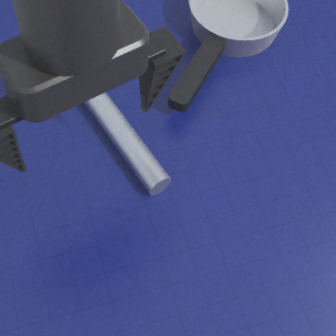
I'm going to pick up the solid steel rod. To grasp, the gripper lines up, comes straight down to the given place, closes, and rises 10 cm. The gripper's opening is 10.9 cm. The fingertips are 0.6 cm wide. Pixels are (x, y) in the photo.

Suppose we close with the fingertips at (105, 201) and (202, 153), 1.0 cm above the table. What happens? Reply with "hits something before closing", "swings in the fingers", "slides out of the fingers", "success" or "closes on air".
swings in the fingers
